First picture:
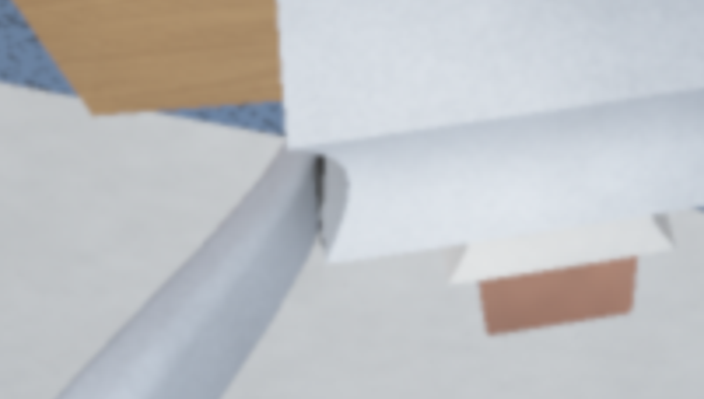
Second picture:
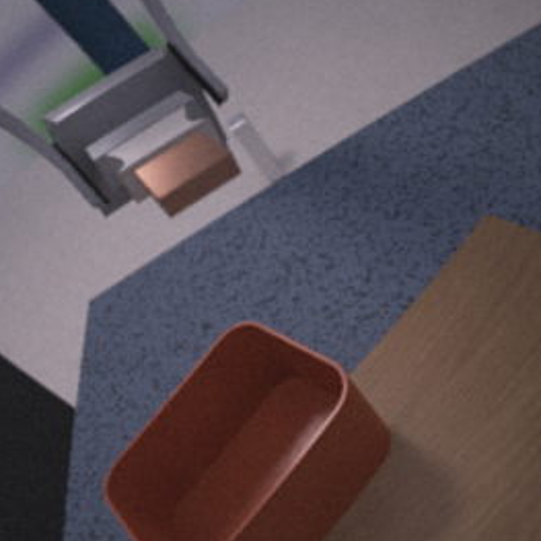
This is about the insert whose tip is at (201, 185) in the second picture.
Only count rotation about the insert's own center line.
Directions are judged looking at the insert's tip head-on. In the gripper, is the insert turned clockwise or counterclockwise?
Clockwise
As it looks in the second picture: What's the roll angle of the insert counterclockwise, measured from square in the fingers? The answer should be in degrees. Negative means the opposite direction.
-10
